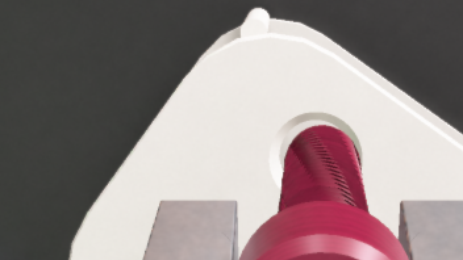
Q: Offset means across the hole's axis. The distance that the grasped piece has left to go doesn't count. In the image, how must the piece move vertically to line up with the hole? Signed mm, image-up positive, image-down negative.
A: -4.7 mm

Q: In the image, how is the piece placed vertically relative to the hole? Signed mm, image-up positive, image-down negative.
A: +4.7 mm

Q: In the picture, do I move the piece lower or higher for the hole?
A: Move it lower in the picture.

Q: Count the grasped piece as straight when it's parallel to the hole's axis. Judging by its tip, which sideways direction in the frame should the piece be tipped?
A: Left

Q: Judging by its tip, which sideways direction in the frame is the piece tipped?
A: Right

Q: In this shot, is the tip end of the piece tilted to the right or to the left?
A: It's tilted to the right.

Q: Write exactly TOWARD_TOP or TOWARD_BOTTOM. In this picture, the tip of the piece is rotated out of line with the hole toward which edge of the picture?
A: TOWARD_TOP

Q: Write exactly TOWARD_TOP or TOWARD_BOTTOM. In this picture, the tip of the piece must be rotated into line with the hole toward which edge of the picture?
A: TOWARD_BOTTOM

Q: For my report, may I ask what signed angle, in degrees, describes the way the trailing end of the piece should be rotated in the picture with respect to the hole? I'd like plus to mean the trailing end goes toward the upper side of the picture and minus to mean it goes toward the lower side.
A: +2°
